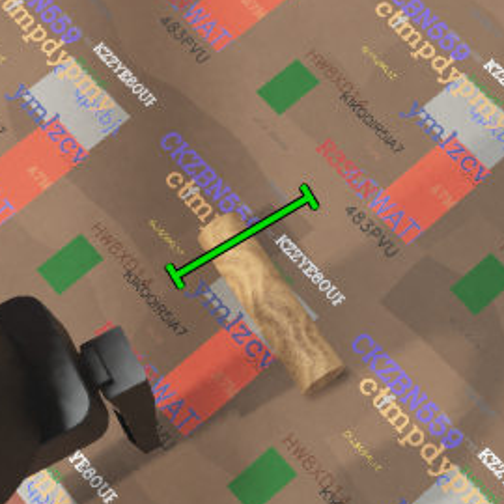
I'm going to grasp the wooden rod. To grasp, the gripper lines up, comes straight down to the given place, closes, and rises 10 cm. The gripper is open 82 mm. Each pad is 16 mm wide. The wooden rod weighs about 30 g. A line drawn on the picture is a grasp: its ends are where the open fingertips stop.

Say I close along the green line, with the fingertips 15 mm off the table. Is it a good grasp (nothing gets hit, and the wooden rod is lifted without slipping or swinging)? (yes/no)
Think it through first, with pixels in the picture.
Open fingertips: [175, 276] and [309, 196]
Way in: clear.
The fingers overlap it by 11 mm from their tips.
Width at the pads: 25 mm
Once gripped, the pads press on it about 10° from head-on.
Weight: about 30 g
Center of mass: [270, 302], 38 mm horizontally from the middle of where it's gripped
The pads can hold that.
Answer: yes
